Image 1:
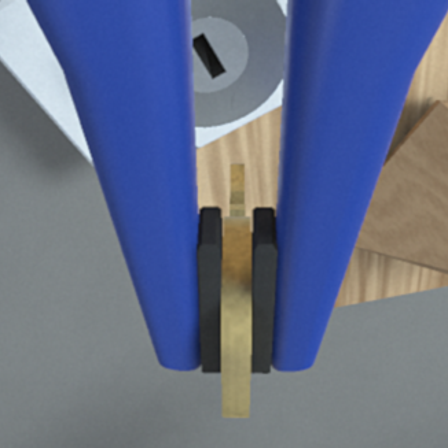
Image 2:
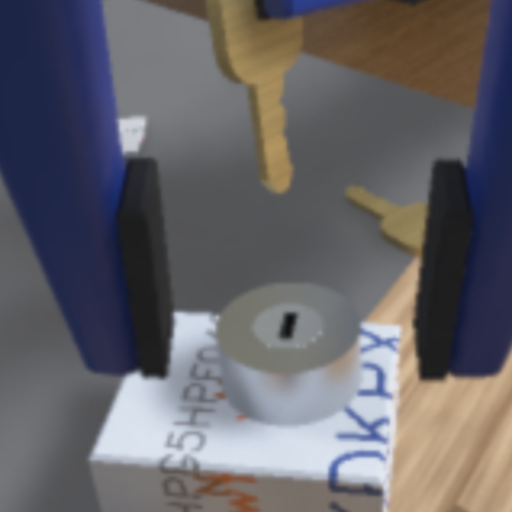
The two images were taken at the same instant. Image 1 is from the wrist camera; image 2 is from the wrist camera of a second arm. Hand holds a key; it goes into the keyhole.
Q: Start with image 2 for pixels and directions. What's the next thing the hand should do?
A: Tilt the key's tail end 4° to the right and 11° nearer to the camera, pivoting on its leading end. Twist it 27° anticlockwise, as seen from its tail end. Then push it straight in.
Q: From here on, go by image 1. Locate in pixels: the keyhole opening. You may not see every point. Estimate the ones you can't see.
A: (208, 56)
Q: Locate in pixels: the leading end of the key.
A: (237, 170)
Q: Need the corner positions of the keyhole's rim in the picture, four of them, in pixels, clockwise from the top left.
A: (188, 40), (203, 32), (226, 71), (212, 79)
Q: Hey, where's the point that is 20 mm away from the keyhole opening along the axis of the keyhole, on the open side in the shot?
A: (226, 128)
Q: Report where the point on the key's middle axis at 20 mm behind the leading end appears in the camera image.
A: (236, 261)
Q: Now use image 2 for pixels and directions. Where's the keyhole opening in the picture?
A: (288, 325)
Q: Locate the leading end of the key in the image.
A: (280, 189)
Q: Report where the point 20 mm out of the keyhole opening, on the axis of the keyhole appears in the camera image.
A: (282, 239)
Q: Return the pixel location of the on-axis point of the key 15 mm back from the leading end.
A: (269, 105)
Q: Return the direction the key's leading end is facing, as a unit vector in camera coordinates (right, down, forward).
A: [0.12, 0.88, 0.46]
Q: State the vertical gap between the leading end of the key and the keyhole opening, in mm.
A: 30.2 mm
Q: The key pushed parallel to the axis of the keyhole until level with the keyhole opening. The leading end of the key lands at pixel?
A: (288, 325)
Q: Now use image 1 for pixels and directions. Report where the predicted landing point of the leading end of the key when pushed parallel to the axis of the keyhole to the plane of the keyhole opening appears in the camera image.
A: (208, 55)
